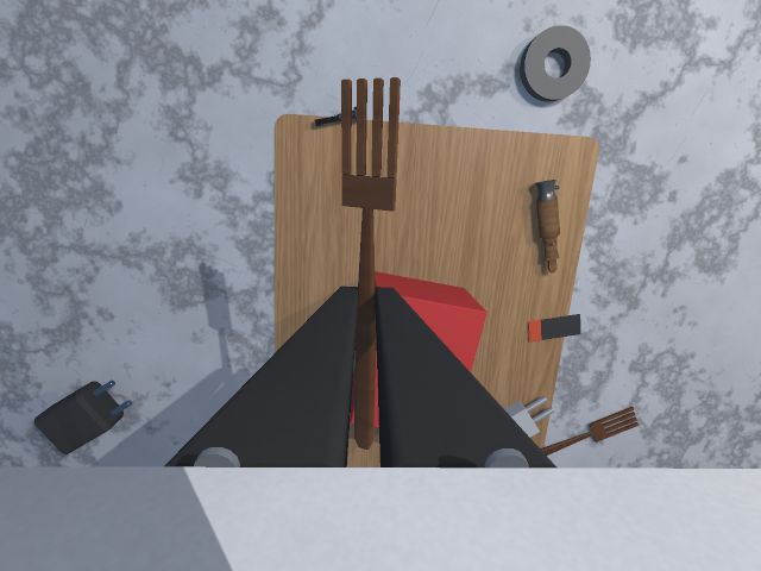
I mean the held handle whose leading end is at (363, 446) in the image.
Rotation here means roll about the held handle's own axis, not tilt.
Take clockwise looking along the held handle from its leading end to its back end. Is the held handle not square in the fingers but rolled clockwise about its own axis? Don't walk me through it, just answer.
no
